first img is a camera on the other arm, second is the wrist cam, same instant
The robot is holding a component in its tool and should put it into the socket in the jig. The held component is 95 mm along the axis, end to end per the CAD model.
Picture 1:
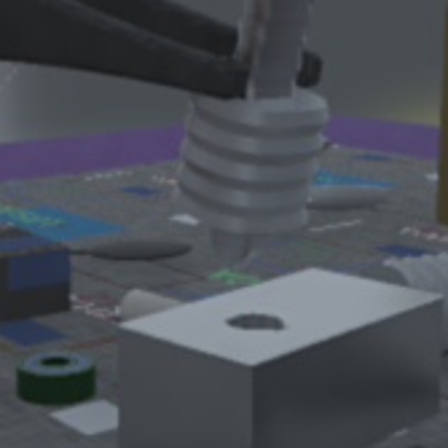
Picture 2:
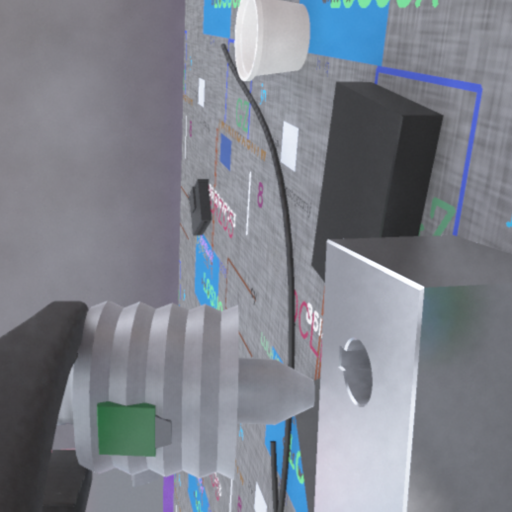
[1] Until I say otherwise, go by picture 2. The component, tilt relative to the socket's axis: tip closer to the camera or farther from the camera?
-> Closer
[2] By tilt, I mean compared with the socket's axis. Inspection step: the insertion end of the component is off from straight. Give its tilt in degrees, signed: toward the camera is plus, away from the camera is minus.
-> 12°
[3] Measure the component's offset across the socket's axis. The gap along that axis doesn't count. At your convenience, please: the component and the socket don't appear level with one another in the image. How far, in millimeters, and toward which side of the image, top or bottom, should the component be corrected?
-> Toward the top, 3.3 mm
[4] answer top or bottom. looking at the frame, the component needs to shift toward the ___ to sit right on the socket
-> top
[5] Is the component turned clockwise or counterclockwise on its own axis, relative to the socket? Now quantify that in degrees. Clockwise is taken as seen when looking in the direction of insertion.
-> 8° clockwise
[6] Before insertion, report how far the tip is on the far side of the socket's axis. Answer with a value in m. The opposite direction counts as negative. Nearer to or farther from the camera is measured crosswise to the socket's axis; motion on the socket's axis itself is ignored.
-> -0.0070
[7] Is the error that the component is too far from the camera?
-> No
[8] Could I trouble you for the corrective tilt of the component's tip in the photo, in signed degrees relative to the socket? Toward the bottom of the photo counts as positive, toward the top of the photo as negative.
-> -7°
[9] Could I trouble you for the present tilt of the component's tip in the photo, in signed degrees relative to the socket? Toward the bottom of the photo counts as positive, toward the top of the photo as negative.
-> +7°
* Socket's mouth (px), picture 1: (254,321)
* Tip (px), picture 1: (228,264)
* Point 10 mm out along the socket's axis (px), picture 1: (254,278)
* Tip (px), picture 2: (313,393)
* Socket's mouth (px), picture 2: (356,372)
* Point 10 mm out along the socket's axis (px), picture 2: (308,375)
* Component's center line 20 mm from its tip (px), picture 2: (203,388)
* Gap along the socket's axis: 0.0121 m
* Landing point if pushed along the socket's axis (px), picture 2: (374,388)
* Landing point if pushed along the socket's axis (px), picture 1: (228,314)
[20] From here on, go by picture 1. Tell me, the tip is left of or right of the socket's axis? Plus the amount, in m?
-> 0.0059 m left
